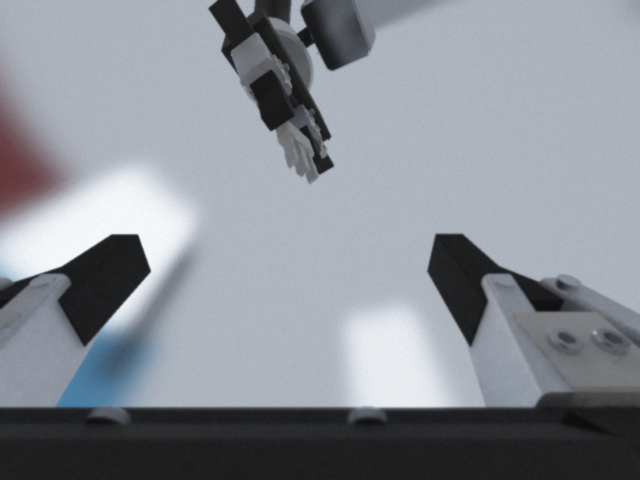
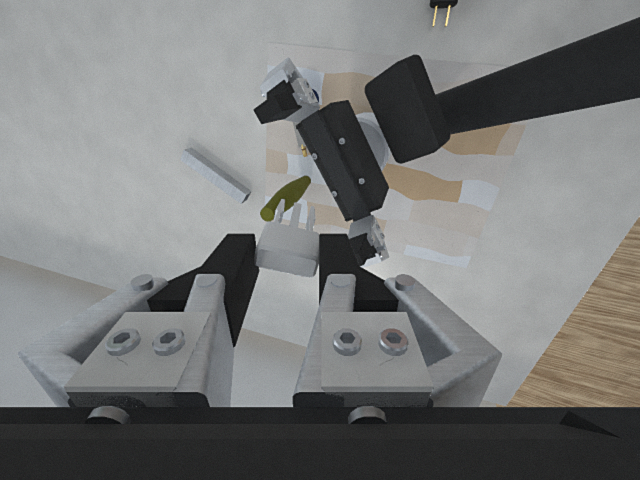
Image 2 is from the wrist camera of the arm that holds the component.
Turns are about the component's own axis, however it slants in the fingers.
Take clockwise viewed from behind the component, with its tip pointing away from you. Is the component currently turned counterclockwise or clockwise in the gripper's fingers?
clockwise

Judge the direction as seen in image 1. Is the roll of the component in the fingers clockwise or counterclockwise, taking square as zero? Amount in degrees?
14.4° counterclockwise

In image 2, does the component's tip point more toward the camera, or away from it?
away
